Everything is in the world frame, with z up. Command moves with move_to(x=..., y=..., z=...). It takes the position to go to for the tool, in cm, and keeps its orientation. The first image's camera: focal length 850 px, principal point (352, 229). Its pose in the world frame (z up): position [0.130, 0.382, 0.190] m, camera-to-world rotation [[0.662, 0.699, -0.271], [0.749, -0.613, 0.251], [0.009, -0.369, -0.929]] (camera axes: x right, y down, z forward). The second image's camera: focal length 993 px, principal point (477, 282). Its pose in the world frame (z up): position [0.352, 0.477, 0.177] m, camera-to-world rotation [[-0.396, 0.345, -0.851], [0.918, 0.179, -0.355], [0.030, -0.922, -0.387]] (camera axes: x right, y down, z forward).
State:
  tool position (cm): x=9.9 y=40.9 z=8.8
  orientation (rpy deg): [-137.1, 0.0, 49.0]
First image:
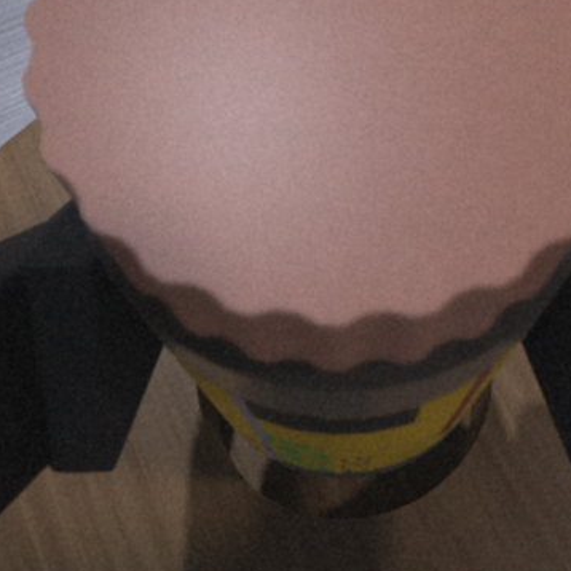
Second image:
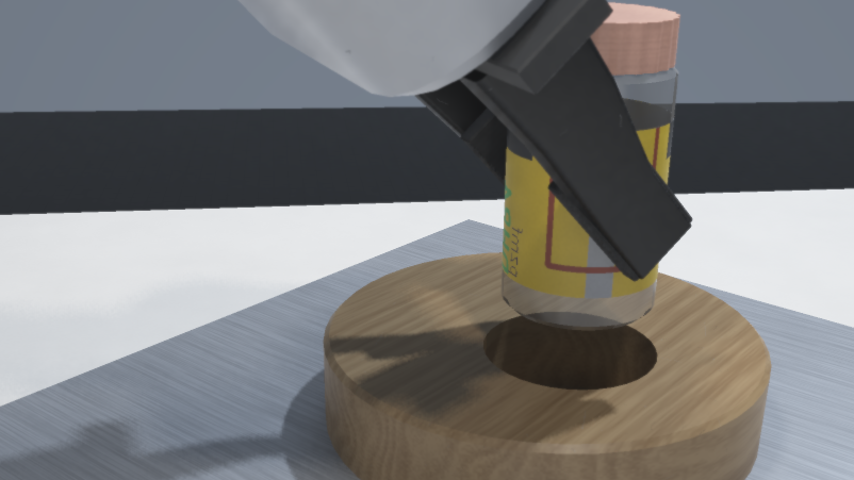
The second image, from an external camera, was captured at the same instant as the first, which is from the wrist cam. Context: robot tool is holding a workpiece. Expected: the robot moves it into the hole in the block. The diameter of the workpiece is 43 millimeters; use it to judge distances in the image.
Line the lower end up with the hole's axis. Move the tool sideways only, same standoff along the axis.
move_to(x=10.0, y=40.8, z=8.8)
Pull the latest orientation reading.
[-137.1, 0.0, 49.0]
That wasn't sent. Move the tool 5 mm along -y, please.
move_to(x=9.9, y=40.4, z=8.8)
